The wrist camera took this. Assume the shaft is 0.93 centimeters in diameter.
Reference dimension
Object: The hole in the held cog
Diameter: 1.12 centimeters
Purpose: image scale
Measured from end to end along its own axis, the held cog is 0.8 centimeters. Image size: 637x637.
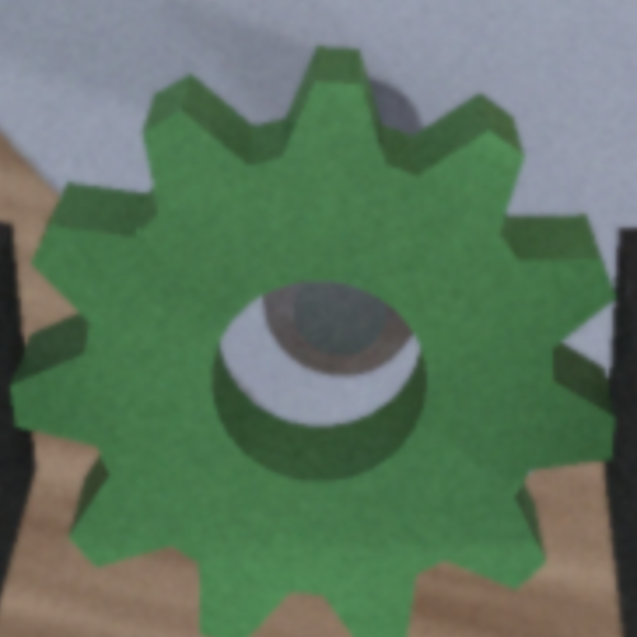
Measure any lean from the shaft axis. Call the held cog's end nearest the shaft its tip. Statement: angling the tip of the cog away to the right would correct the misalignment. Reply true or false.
true

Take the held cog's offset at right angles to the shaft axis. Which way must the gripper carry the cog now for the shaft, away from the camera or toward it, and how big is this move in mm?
Away from the camera, 1.0 mm.

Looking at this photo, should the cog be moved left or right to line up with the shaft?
It should be moved right.
